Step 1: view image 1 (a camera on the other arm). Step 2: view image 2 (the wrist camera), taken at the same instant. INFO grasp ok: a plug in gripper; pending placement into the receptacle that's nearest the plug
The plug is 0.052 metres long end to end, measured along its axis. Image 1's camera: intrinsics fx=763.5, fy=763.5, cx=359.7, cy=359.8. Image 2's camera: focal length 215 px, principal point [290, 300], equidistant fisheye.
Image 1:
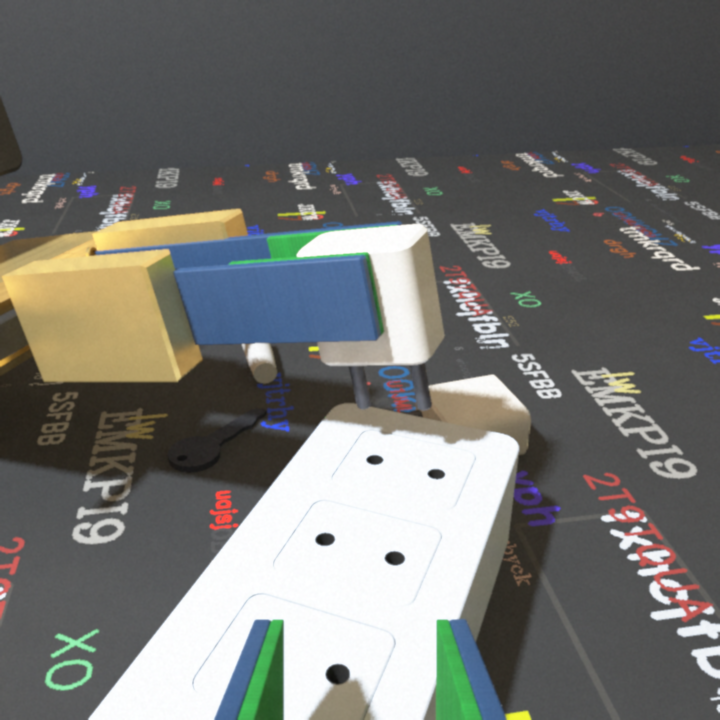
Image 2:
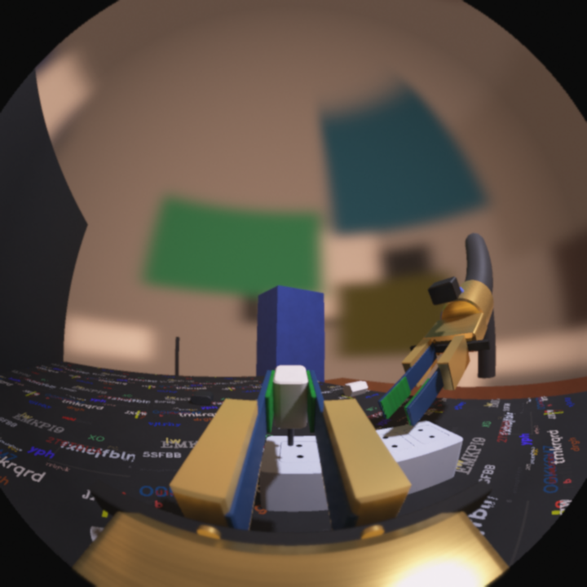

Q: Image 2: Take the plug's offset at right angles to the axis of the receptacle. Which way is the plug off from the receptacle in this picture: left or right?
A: left

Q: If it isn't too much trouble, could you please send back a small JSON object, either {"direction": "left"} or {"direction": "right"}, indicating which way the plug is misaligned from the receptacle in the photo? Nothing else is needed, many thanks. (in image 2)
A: {"direction": "left"}

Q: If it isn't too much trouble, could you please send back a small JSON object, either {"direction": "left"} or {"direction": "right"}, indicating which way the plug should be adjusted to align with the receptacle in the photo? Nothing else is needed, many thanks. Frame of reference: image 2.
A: {"direction": "right"}

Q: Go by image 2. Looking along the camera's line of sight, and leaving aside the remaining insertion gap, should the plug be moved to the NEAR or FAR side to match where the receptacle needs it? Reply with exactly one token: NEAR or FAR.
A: FAR

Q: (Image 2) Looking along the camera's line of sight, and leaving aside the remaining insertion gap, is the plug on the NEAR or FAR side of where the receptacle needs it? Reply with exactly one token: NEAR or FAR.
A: NEAR

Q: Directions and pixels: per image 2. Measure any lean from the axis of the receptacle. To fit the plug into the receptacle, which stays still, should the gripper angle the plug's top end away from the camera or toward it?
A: Angle the top end 12.0 degrees away from the camera.

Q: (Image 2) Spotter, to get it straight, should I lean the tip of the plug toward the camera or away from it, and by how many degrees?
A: Toward the camera, 12.0°
